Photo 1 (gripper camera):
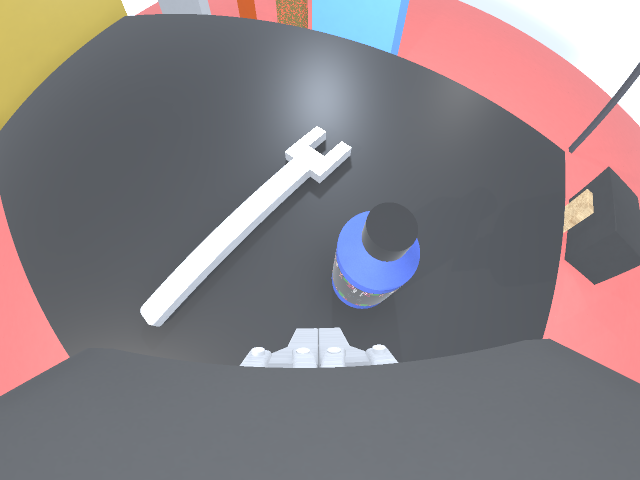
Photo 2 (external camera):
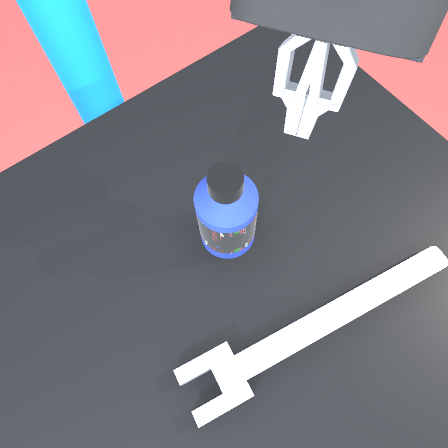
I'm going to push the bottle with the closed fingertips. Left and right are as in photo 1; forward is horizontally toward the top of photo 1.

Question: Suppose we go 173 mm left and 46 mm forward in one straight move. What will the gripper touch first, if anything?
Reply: Nothing
